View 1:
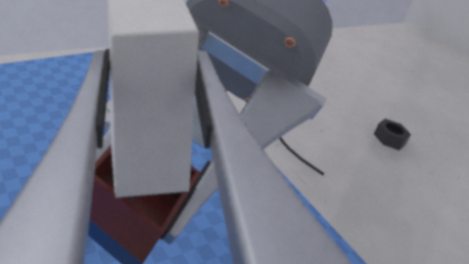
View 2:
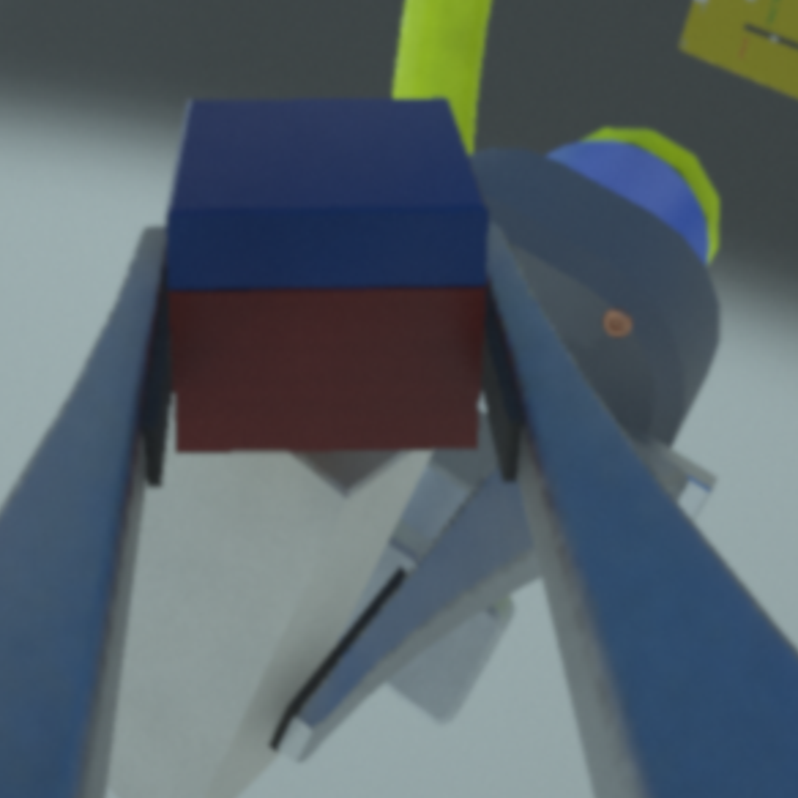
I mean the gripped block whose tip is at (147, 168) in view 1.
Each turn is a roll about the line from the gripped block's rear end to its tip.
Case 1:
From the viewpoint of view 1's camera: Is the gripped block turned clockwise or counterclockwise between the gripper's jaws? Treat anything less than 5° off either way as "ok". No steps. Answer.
counterclockwise
